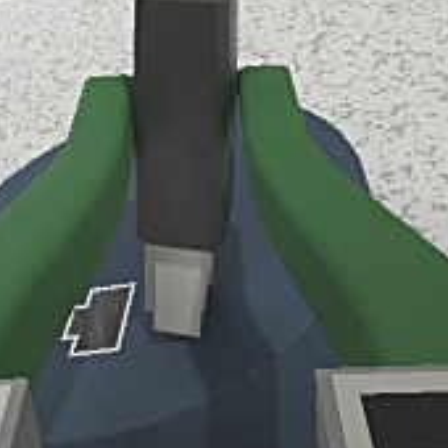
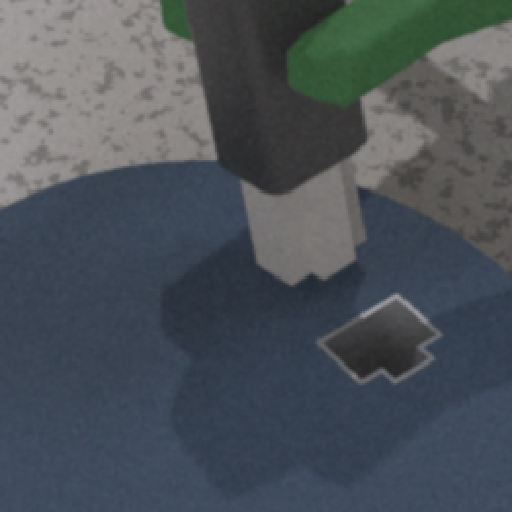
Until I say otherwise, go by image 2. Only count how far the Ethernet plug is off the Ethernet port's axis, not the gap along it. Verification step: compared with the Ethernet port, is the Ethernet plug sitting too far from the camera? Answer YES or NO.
YES
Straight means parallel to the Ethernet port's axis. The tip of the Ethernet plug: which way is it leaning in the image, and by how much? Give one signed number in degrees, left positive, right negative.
-17°
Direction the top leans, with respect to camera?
Away from the camera.
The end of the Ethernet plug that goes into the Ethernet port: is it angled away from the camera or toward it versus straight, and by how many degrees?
Toward the camera, 8°
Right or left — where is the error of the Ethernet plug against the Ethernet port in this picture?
Left
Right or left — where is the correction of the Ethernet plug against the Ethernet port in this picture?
Right
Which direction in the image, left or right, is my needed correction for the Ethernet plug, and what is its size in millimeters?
Right, 10 mm
